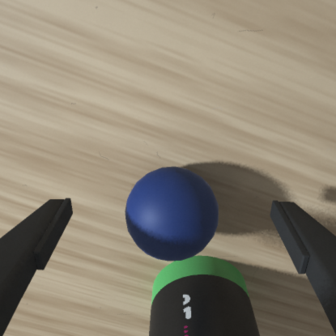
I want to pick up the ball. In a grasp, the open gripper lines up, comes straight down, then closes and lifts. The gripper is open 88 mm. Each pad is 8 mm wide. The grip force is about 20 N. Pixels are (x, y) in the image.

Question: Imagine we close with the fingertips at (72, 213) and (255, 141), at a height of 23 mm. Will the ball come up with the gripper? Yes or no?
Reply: No
